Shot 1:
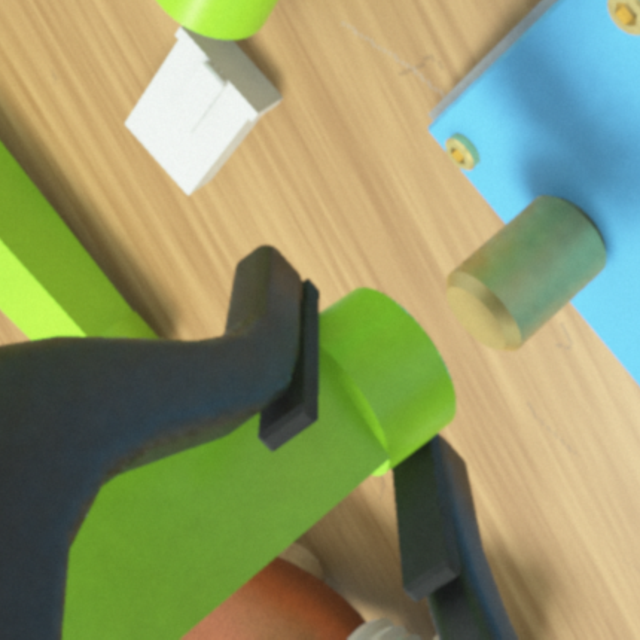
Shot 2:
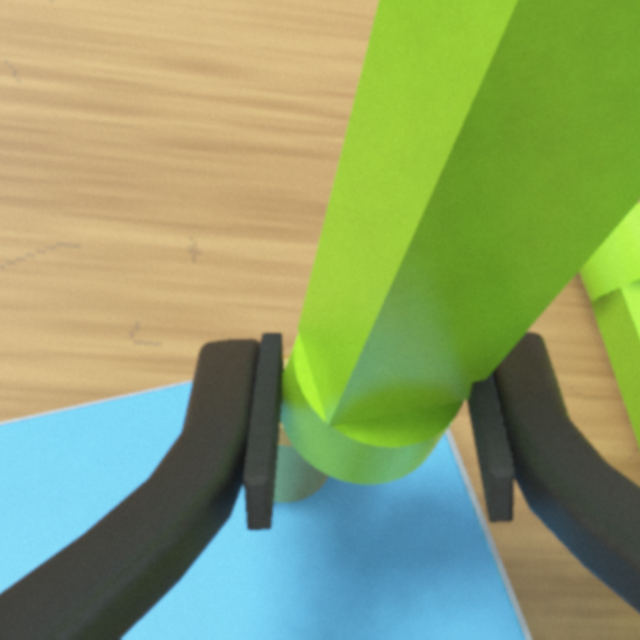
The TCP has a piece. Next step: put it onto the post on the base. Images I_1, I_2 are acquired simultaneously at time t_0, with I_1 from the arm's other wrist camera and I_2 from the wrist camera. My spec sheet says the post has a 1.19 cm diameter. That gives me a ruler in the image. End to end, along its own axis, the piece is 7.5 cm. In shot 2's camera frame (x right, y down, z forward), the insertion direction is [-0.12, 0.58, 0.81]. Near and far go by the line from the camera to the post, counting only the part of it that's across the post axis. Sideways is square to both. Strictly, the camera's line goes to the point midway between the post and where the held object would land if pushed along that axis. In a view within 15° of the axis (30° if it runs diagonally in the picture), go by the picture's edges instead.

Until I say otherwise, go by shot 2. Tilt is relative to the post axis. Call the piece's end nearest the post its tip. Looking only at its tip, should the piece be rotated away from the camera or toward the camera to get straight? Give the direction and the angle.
Toward the camera, 2°
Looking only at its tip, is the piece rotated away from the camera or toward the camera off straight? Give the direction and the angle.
Away from the camera, 2°
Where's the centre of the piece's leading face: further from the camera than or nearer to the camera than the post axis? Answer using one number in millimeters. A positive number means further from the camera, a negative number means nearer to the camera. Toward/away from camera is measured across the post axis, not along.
-7.7
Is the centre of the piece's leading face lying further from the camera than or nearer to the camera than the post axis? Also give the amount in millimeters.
7.7 mm nearer
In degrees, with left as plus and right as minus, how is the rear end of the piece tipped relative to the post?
-7°
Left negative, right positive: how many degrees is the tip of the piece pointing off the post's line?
-7°
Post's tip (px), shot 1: (475, 318)
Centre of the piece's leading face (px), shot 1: (401, 356)
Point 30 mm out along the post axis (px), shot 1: (283, 491)
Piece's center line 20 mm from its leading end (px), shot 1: (249, 464)
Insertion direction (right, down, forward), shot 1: [0.72, -0.61, 0.34]
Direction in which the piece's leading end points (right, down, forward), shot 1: [0.76, -0.50, 0.41]
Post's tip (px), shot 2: (292, 393)
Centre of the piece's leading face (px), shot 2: (360, 406)
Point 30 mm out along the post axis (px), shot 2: (311, 237)
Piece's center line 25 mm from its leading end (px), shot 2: (426, 280)
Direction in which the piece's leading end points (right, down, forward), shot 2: [-0.24, 0.53, 0.81]
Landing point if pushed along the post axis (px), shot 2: (347, 464)
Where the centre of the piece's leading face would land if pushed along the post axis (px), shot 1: (488, 278)
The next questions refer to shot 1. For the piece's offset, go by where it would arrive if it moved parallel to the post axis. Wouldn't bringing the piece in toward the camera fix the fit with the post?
No
